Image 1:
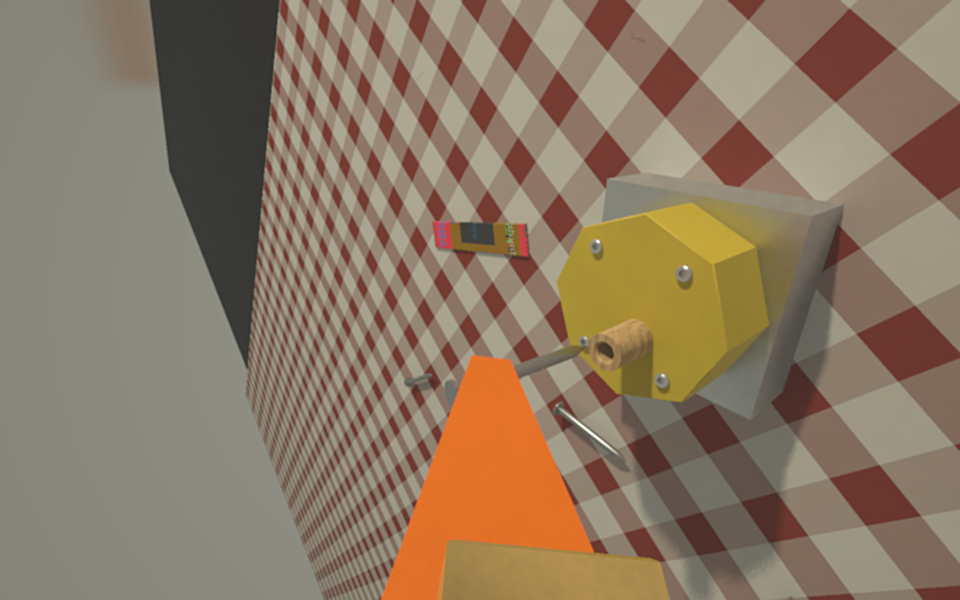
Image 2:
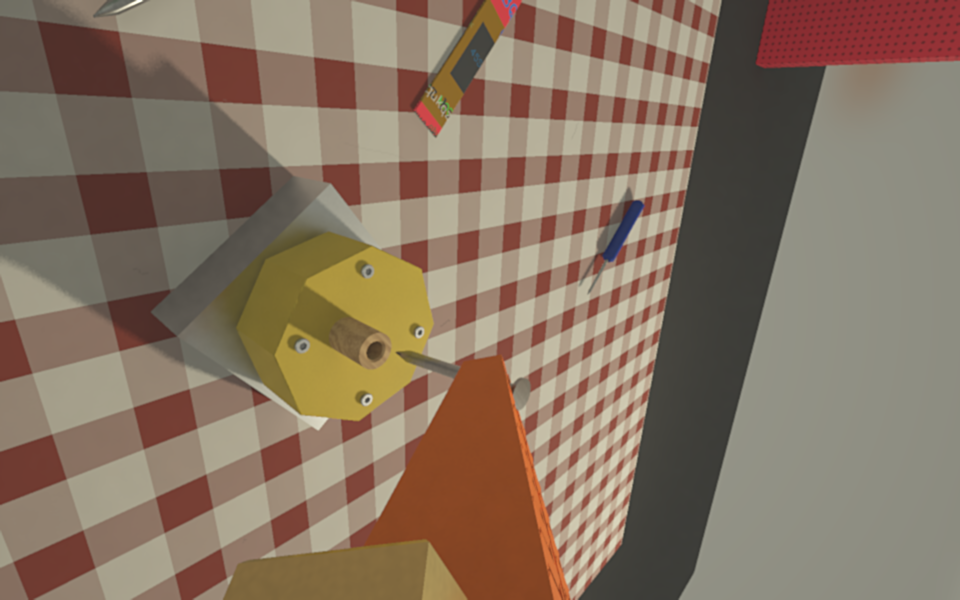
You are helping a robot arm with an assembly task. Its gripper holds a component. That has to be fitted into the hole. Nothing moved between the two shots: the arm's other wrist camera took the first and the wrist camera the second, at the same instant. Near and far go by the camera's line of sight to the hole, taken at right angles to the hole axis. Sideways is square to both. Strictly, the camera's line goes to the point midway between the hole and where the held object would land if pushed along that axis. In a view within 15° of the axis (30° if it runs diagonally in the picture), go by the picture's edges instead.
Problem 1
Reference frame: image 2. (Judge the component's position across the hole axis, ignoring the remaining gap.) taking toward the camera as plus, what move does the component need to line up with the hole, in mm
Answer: +3 mm
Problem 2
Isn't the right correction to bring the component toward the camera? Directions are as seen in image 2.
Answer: Yes
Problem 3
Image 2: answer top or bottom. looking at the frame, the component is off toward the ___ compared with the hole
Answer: top
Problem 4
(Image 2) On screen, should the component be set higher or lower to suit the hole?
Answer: lower
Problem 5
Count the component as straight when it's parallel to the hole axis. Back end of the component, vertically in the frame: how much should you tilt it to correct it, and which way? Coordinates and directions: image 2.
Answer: 7°, down
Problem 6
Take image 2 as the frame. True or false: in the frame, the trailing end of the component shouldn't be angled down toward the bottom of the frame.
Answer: False
